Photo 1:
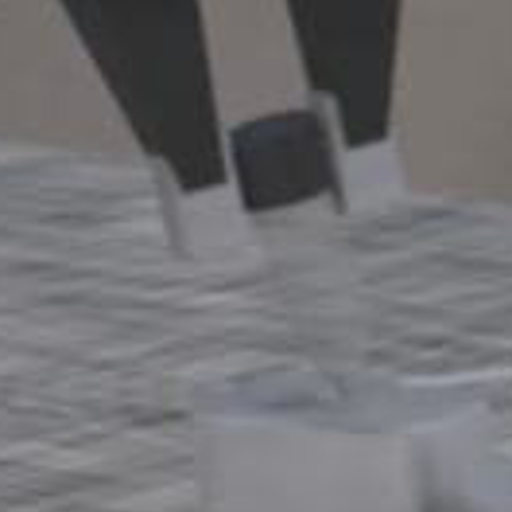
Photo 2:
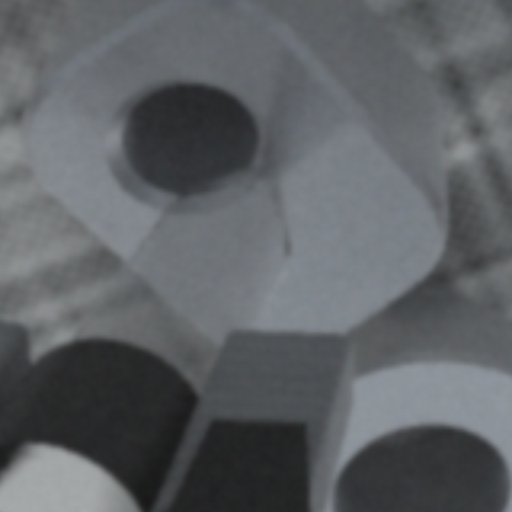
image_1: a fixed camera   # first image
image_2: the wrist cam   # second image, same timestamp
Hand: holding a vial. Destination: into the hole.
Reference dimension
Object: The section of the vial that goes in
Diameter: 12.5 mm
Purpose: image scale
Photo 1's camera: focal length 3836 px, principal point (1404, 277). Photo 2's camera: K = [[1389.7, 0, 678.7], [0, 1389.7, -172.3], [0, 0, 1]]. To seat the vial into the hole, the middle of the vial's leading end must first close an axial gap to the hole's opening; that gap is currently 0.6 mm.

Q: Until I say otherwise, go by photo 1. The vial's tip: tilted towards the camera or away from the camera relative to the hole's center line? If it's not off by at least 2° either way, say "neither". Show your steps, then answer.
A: If it were straight, the vial would be seen about 77° from end-on
It's seen about 72° from end-on
Its tail end leans 77 - 72 = 5° towards the camera, so its tip points away from the camera
Answer: away
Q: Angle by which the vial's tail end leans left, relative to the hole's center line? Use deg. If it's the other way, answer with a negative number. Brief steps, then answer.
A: Tip at (352, 393)
30 mm back along its center line: (295, 215)
If it were straight, that would be at (343, 203)
The difference has a component of 48.8 px left
At about 6.73 px/mm, that's 48.8 / 6.73 = 7.3 mm
Its tail end leans asin(7.3 / 30) = 14° that way, so its tip points right
Answer: 14
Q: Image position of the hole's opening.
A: (298, 399)
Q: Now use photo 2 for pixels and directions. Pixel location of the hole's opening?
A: (189, 147)
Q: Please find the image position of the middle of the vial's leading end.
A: (267, 175)
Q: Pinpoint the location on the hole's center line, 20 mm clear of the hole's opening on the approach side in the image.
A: (157, 275)
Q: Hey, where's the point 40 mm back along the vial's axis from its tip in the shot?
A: (74, 480)
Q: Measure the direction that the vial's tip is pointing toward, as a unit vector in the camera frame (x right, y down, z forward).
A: [0.08, -0.33, 0.94]
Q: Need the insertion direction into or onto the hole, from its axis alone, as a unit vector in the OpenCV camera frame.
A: [-0.19, -0.34, 0.92]
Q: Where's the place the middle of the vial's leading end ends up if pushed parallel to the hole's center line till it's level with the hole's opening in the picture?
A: (268, 172)
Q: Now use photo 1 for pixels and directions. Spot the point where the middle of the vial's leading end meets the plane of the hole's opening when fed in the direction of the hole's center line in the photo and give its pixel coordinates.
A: (352, 397)
